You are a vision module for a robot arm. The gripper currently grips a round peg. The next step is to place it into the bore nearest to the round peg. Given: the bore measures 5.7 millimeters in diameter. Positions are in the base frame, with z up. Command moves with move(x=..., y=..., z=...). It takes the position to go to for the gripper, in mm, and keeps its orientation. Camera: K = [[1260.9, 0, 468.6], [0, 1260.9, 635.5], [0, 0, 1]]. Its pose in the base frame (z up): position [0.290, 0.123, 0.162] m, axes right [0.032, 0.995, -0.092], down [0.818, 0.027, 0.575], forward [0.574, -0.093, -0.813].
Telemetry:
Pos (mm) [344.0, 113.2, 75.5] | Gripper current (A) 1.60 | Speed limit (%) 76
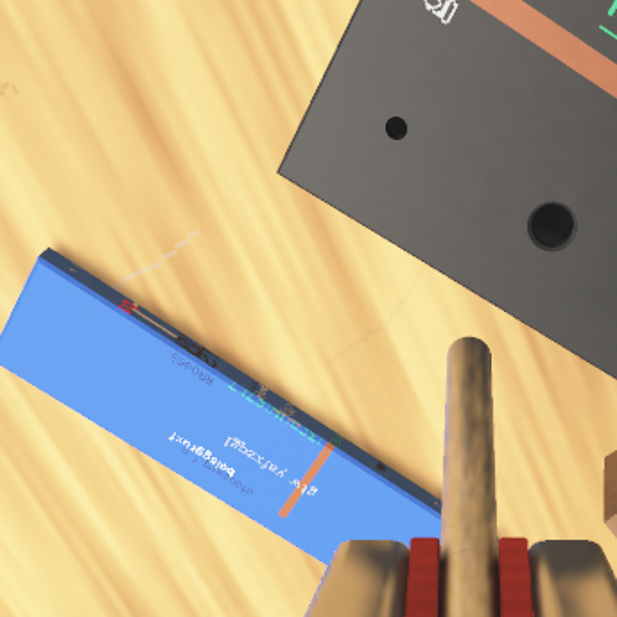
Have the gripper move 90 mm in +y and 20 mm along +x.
move(x=364.0, y=203.2, z=75.5)
